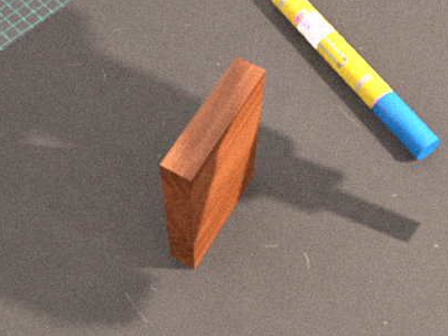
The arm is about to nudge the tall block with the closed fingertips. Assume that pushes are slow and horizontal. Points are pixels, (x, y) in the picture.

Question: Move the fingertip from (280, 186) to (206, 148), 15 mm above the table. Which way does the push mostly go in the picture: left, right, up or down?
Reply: left

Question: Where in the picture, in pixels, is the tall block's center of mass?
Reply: (213, 171)

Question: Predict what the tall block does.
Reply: It slides, and turns counterclockwise by about 40° (seen from above).
